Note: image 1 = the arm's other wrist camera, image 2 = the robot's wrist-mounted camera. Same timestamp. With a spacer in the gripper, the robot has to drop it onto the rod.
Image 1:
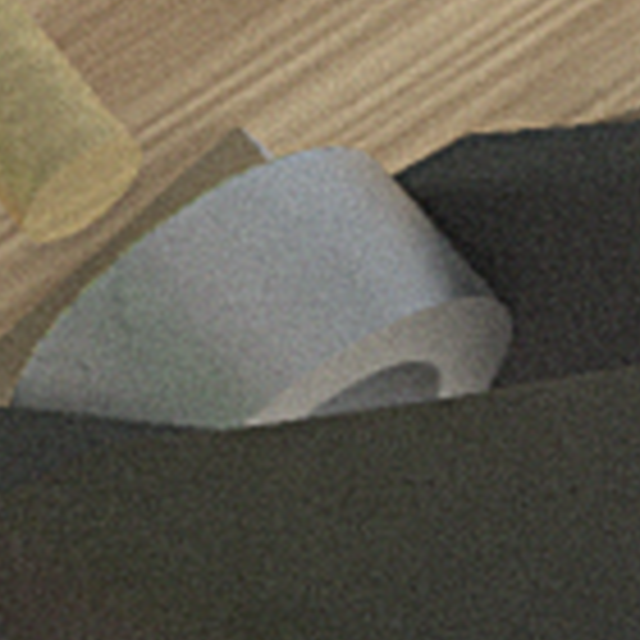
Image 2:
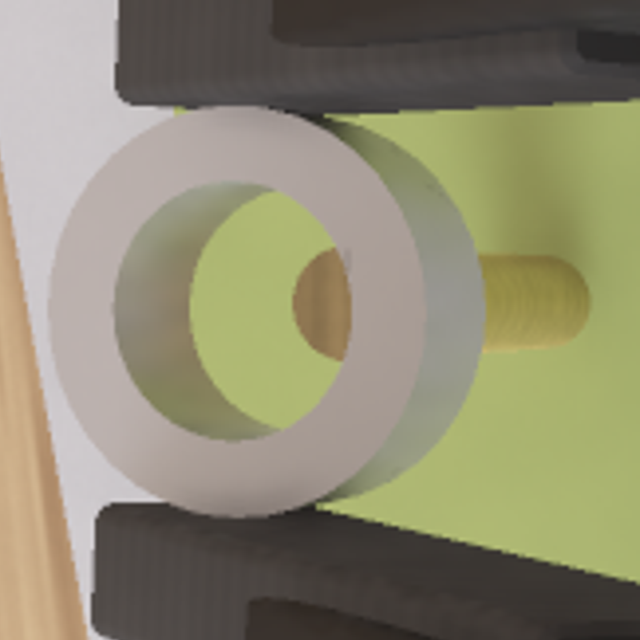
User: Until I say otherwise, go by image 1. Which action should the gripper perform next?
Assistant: It's lined up and straight, so guide it straight on.
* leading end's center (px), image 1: (194, 311)
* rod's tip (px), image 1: (82, 191)
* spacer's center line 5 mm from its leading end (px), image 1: (261, 394)
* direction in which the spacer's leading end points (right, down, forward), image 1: [-0.57, -0.71, 0.41]
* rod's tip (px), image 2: (346, 303)
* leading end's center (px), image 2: (300, 309)
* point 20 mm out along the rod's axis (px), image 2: (195, 304)
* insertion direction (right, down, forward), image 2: [0.46, 0.05, 0.89]
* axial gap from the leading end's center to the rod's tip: 8.2 mm
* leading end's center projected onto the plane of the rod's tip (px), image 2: (357, 308)
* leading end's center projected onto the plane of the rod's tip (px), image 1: (88, 180)
